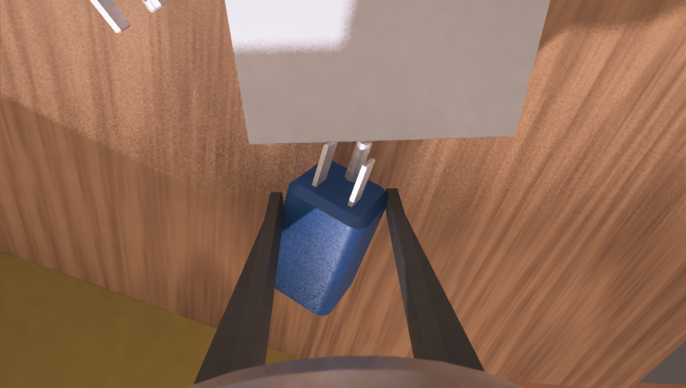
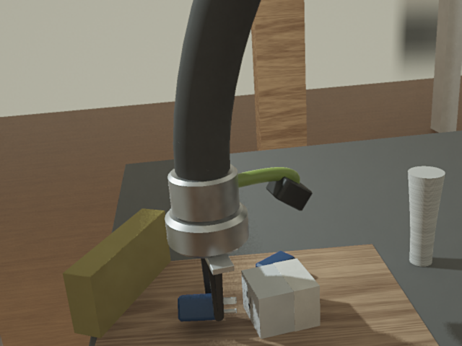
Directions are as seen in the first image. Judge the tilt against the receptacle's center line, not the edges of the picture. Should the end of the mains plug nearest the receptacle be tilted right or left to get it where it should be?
left
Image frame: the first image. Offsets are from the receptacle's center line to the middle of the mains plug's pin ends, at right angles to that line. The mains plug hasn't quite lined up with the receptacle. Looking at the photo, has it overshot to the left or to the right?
It has overshot to the right.
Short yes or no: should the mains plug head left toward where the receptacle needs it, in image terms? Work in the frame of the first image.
Yes
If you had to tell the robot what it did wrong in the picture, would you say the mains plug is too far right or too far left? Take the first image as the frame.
I'd say it's too far right.
